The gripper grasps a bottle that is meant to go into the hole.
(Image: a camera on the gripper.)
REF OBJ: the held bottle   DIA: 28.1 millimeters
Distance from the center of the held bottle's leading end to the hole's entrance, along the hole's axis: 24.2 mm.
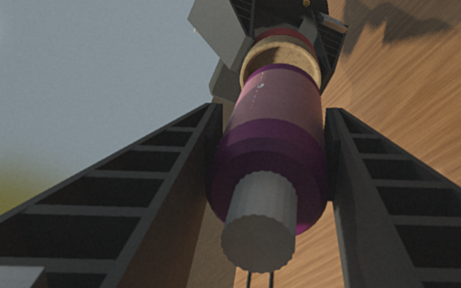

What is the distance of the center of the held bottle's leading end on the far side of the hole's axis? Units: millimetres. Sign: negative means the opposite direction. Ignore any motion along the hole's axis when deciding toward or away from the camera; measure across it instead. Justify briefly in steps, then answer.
Leading end at (281, 97), hole at (280, 80)
Gap along the axis ≈ 24.2 mm
Pushed straight in, it lands at (281, 72)
Its miss has a component of 8.3 px nearer to the camera
Scale that way ≈ 2.16 px/mm
Offset = 8.3 / 2.16 = 3.8 mm
Answer: -3.8
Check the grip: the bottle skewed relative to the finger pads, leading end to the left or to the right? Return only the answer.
right
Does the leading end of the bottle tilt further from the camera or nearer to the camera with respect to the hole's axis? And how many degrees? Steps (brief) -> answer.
If it were straight, the bottle would be seen about 27° from end-on
It's seen about 26° from end-on
Its rear end leans 27 - 26 = 1° nearer to the camera, so its leading end points further from the camera
Answer: further, 1°
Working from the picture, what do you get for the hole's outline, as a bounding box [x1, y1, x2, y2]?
[246, 47, 315, 111]
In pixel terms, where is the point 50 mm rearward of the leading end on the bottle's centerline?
(264, 200)
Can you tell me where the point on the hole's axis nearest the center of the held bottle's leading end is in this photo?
(280, 107)
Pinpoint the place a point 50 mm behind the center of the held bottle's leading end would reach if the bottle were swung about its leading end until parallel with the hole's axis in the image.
(281, 202)
